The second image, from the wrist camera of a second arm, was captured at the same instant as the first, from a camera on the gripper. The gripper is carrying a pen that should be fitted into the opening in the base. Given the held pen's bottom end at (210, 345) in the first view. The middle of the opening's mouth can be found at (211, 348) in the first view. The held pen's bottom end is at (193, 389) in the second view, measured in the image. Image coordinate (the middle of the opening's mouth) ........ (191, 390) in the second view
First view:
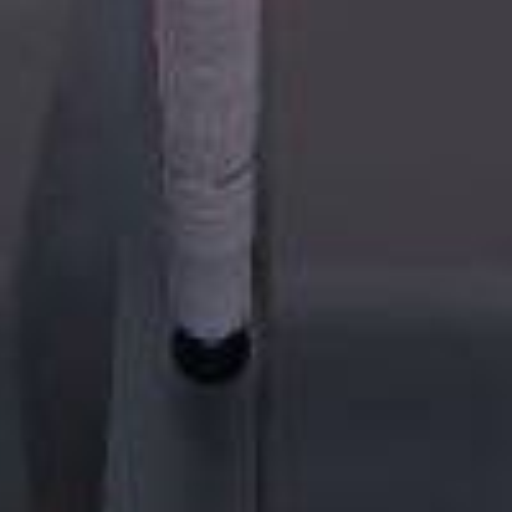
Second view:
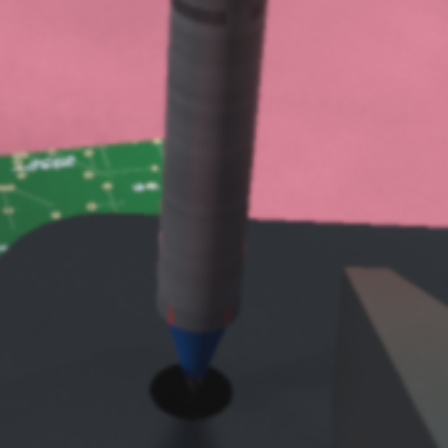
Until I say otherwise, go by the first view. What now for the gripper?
It's lined up and straight, so guide it straight in.
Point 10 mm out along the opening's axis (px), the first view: (210, 304)
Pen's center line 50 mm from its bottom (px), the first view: (207, 74)
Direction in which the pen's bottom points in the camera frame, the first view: [-0.03, 0.55, 0.84]
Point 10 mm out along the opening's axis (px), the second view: (196, 305)
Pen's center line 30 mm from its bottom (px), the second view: (212, 103)
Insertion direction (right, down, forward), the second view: [-0.04, 0.69, 0.72]
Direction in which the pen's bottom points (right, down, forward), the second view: [-0.04, 0.69, 0.73]
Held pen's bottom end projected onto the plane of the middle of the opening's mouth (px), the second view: (193, 391)
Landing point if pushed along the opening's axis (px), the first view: (210, 346)
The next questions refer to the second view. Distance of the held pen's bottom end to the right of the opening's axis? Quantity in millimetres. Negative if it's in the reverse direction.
0
